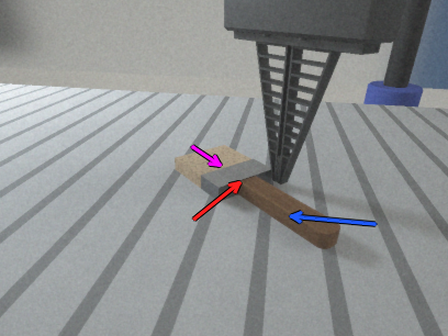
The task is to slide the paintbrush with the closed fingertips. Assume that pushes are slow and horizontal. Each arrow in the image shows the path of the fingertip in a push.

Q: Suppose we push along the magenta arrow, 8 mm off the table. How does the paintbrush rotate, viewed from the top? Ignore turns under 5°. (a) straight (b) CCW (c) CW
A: a
